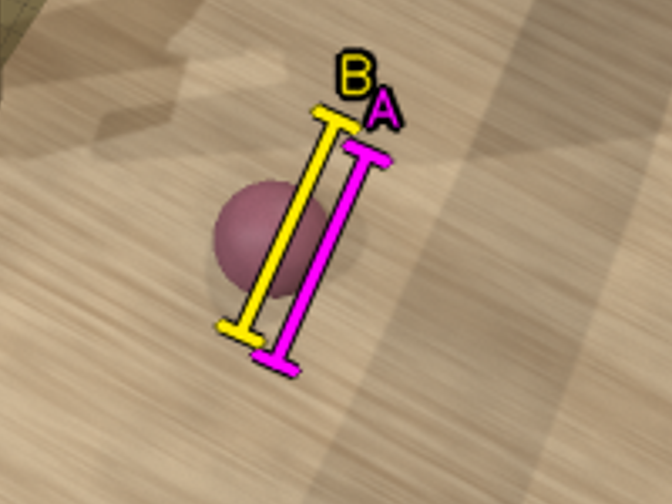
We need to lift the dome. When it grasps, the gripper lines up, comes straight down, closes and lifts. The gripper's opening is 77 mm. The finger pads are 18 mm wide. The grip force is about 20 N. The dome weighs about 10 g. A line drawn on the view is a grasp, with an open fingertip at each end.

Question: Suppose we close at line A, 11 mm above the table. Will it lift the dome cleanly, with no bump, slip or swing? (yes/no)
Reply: no
